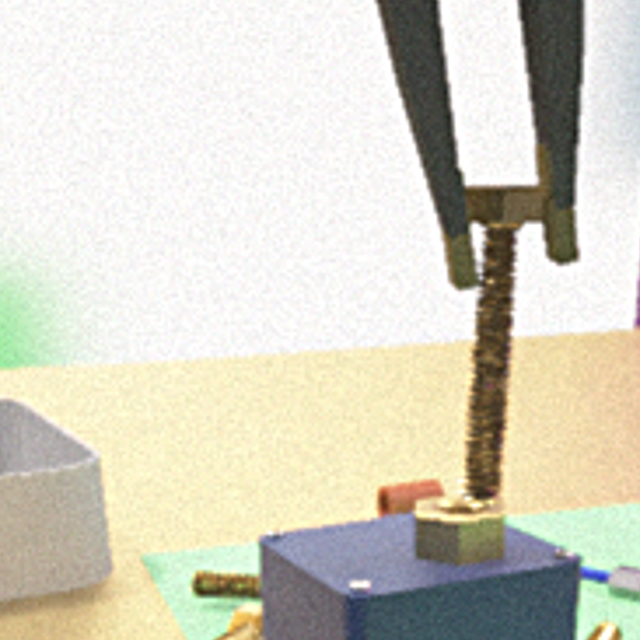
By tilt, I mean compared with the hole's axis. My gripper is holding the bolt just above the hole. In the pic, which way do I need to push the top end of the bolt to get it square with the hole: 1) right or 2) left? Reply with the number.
2
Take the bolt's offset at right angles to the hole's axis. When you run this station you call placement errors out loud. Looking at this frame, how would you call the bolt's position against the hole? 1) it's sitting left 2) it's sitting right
2
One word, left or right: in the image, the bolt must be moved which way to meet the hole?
left
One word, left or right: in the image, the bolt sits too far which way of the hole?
right
